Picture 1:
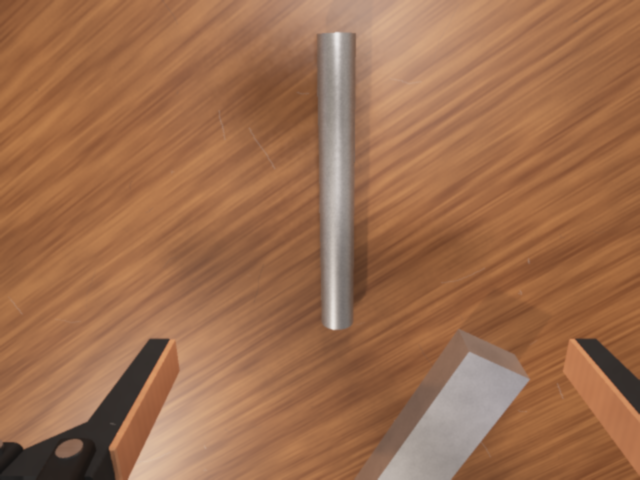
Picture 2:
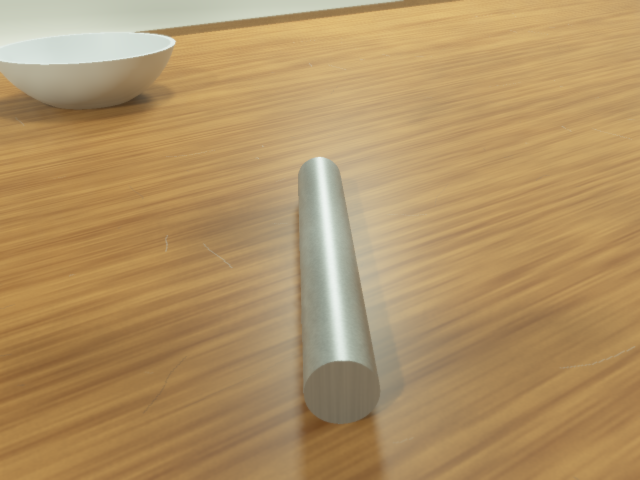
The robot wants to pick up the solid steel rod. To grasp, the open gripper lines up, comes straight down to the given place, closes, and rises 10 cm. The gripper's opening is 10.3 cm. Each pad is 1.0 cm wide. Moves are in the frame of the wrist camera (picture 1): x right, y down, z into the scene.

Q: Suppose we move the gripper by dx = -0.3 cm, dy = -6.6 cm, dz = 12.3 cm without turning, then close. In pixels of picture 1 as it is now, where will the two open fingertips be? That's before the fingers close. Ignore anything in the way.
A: [240, 172] and [438, 171]

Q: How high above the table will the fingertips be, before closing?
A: 0.9 cm

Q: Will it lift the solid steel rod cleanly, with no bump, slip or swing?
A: Yes

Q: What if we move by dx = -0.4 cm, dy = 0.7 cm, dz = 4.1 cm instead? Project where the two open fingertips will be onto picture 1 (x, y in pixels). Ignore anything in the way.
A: [201, 347] and [495, 347]

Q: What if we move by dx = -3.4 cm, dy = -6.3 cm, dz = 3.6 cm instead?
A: [110, 146] and [412, 143]

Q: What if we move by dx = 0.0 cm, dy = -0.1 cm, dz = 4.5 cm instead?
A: [214, 322] and [501, 321]

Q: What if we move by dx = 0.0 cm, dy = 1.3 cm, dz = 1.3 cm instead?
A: [191, 387] and [542, 387]

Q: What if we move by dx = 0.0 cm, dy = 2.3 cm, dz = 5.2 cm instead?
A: [218, 383] and [494, 383]

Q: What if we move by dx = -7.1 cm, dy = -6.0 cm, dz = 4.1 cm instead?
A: [9, 157] and [301, 154]
